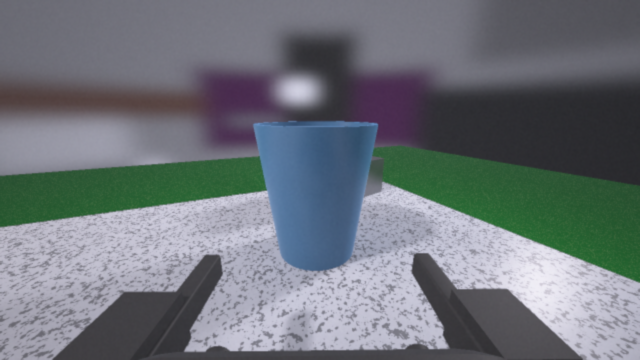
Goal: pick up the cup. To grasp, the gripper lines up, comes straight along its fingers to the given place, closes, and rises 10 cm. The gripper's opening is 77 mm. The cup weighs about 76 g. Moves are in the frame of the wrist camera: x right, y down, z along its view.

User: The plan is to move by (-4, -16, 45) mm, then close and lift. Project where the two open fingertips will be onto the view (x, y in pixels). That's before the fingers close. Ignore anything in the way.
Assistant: (247, 208) and (374, 208)

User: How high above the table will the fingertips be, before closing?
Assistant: 49 mm

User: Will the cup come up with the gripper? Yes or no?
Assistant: No
